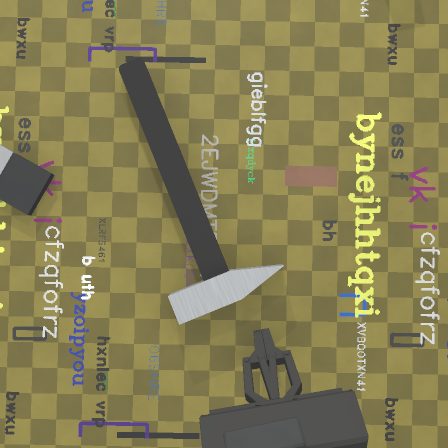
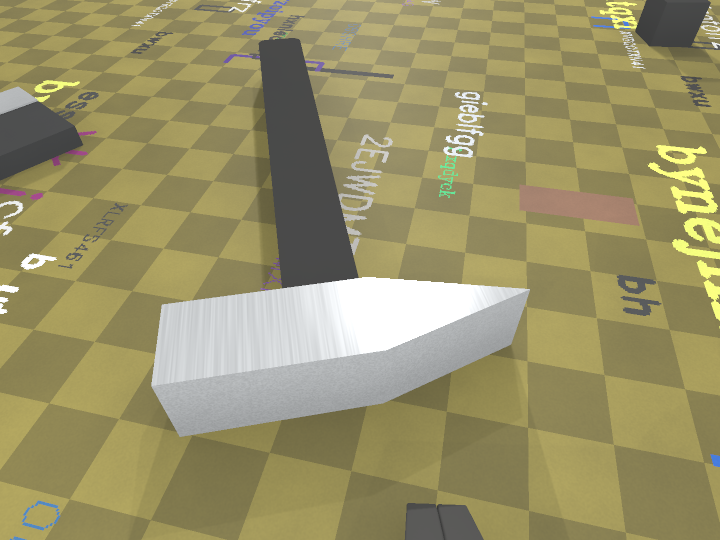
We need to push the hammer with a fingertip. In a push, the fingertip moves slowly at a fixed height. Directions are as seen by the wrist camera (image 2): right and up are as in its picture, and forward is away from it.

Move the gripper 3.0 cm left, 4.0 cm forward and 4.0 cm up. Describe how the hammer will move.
It slides along with almost no turn.
